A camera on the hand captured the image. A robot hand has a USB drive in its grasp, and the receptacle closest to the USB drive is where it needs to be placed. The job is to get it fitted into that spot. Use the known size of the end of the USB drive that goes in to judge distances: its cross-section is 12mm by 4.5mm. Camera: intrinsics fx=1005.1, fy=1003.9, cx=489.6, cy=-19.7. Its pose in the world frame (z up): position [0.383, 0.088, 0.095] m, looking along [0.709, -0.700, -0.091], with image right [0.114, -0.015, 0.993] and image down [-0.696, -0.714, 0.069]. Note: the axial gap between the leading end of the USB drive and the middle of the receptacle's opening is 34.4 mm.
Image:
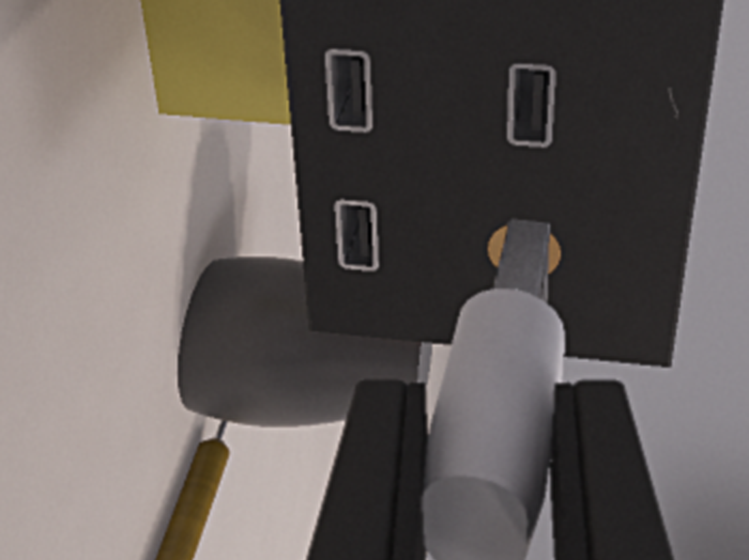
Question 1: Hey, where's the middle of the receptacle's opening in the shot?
[530, 105]

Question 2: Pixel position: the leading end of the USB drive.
[528, 261]

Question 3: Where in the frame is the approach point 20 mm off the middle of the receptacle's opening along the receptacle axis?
[518, 196]

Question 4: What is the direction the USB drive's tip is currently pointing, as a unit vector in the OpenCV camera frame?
[0.17, -0.45, 0.87]

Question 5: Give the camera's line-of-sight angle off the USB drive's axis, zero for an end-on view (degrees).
44 degrees

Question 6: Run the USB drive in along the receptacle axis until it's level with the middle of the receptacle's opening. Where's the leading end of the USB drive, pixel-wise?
[547, 90]

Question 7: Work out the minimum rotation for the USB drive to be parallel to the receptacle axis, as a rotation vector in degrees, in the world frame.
[1, 3, 0]

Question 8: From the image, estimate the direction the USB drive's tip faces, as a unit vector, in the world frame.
[0.96, -0.29, 0.06]

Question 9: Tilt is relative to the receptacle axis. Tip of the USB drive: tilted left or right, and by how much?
Right by 4°

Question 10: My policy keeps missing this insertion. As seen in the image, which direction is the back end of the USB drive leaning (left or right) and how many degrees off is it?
Left, 4 degrees

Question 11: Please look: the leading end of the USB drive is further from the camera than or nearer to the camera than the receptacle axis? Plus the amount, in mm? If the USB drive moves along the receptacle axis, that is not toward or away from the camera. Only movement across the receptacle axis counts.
Nearer, 3.0 mm

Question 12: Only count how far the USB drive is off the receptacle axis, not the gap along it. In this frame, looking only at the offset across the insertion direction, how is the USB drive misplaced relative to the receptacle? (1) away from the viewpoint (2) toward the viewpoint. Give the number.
2

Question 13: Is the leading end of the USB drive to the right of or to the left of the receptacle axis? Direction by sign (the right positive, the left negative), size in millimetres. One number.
2.1

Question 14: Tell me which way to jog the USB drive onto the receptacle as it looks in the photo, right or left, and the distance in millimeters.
Left, 2.1 millimeters

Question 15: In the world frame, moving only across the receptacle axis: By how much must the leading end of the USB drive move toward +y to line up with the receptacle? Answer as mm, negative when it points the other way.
-2.8

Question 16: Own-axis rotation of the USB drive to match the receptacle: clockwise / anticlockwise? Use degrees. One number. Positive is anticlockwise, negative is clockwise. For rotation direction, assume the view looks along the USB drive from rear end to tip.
-1

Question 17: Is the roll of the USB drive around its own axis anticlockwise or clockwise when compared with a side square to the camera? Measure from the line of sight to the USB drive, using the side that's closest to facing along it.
Anticlockwise
